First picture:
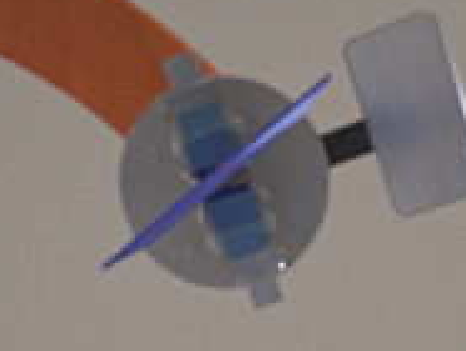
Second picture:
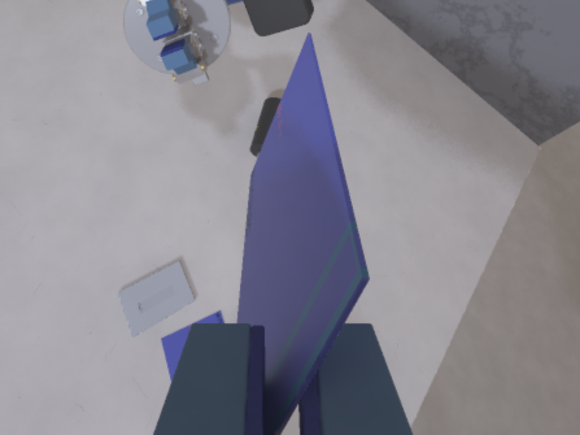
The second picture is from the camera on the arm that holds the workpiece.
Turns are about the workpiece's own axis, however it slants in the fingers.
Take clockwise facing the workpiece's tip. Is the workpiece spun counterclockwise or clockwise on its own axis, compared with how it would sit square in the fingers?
Counterclockwise
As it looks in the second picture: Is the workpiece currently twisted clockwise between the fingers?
Yes
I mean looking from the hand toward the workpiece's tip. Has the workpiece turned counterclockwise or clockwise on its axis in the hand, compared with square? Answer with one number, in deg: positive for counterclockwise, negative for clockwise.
-20
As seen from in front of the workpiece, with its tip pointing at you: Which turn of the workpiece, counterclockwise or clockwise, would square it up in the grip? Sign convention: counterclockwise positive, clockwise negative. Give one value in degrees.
-20
